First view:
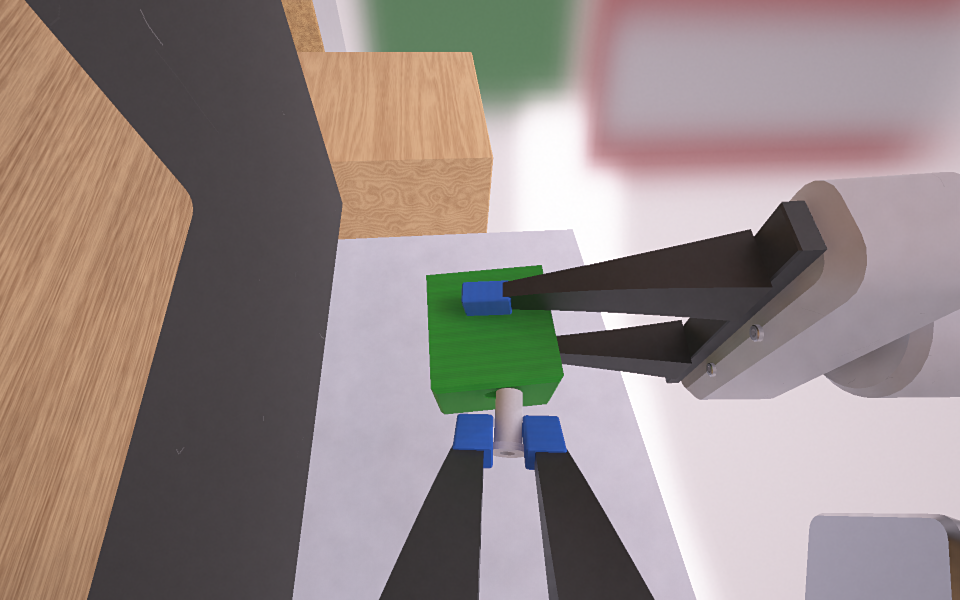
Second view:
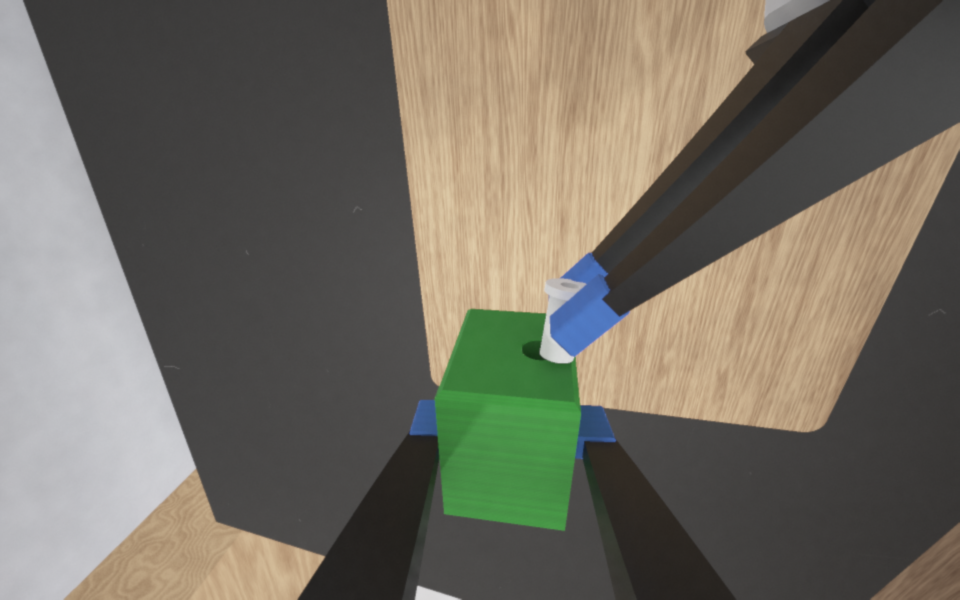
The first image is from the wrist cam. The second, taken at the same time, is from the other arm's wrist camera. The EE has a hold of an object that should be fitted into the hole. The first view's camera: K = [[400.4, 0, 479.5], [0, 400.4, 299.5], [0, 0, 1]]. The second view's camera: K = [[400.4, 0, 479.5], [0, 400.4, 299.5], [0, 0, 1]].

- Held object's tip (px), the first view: (509, 393)
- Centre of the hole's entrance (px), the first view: (498, 394)
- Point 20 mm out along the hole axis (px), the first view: (506, 461)
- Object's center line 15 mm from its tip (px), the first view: (507, 442)
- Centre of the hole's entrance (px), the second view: (539, 349)
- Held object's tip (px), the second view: (556, 355)
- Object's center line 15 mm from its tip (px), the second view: (567, 297)
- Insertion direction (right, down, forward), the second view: [0.01, 0.89, 0.47]
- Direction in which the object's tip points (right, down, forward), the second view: [-0.11, 0.94, 0.32]
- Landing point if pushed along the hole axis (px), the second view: (556, 358)
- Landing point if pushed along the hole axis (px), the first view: (508, 390)

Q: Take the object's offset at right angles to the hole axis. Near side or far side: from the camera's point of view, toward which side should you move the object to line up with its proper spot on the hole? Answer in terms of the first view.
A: Far side

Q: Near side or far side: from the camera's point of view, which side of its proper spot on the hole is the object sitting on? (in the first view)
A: Near side

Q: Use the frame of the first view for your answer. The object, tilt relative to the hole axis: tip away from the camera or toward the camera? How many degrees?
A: Away, 6.2°

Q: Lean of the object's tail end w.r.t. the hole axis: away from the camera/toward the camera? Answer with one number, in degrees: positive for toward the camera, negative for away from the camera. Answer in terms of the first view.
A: +6.2

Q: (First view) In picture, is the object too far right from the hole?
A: Yes

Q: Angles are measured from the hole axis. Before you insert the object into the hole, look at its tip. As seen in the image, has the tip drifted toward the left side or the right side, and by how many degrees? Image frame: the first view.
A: The right side, 9.2 degrees

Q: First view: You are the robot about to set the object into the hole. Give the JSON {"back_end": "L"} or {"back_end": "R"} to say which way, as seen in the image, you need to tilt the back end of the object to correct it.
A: {"back_end": "R"}
